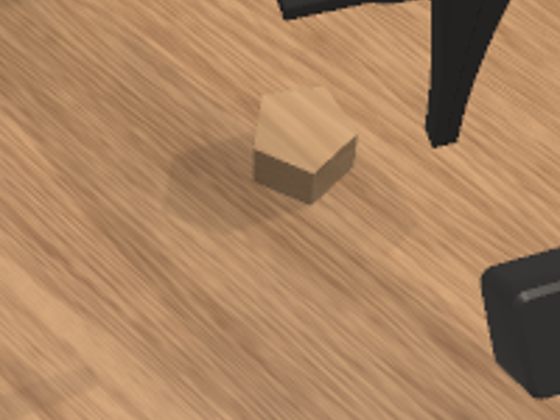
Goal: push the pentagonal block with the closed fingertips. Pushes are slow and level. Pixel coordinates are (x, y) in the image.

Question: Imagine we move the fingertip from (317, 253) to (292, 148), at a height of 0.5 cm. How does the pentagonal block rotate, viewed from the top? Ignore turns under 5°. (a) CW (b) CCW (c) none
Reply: c
